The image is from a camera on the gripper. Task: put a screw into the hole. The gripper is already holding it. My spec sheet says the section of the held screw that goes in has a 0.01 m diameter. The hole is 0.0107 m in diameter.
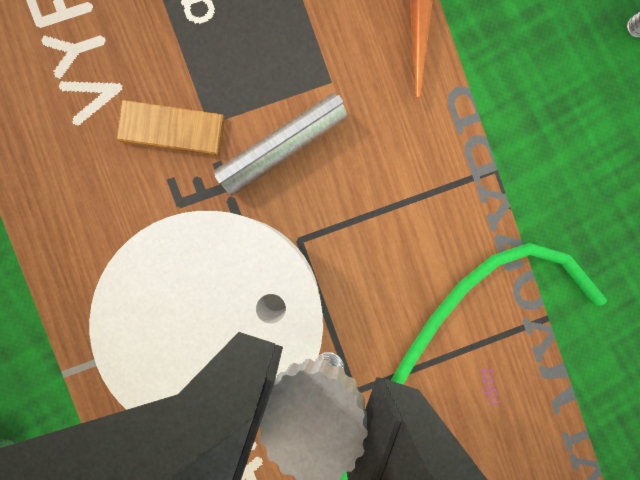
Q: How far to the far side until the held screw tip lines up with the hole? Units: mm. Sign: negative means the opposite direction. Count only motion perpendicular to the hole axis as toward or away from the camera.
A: -14.2
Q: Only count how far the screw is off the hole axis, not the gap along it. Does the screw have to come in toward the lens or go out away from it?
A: in
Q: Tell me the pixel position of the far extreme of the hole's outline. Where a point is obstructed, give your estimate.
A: (269, 323)
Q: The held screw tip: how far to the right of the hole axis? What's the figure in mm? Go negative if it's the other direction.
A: 21.6
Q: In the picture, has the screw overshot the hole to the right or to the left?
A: It has overshot to the right.
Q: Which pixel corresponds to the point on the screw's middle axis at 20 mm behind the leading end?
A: (319, 397)
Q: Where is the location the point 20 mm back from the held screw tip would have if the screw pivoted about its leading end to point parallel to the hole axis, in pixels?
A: (334, 401)
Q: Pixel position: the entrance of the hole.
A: (270, 308)
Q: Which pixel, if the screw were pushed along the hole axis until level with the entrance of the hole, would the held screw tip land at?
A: (327, 353)
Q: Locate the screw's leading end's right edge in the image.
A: (343, 369)
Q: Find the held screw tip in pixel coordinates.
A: (329, 366)
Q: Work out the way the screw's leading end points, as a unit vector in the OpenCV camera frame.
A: [0.15, 0.03, 0.99]
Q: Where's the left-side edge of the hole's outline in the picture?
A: (255, 307)
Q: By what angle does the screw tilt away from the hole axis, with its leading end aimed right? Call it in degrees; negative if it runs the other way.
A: 11.3
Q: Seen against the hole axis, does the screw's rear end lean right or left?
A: Left
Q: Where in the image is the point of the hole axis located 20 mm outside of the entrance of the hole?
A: (261, 325)
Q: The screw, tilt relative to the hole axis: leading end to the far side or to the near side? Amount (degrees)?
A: 1.4° to the far side
